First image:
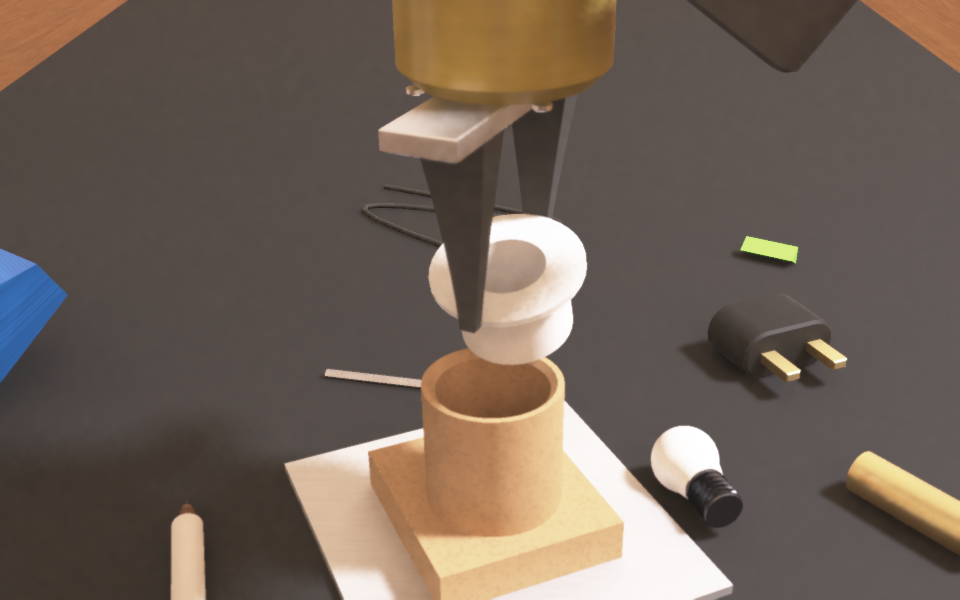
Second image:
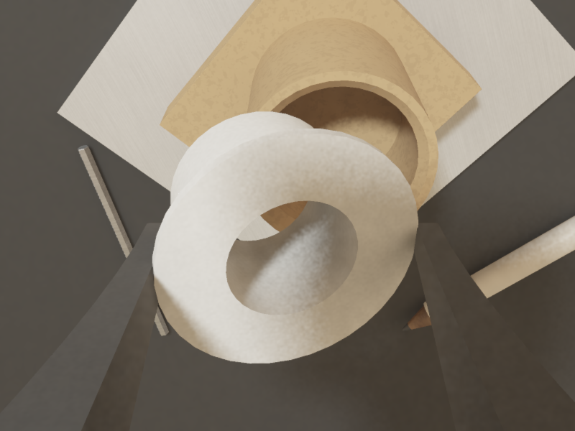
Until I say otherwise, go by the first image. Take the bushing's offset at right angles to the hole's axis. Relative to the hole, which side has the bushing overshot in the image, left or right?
Right

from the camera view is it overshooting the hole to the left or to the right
to the right

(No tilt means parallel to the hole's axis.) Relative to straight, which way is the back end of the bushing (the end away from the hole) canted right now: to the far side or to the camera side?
Camera side

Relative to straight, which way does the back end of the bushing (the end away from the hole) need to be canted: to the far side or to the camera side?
Far side

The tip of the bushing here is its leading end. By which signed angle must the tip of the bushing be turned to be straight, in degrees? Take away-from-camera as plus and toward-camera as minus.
-16°

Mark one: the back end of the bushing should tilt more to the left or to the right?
right

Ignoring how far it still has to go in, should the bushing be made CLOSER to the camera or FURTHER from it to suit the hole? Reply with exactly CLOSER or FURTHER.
CLOSER

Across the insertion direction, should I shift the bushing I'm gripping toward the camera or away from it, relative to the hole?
I should shift it toward the camera.

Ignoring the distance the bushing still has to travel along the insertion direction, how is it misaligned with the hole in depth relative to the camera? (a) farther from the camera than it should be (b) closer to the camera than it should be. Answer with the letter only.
a
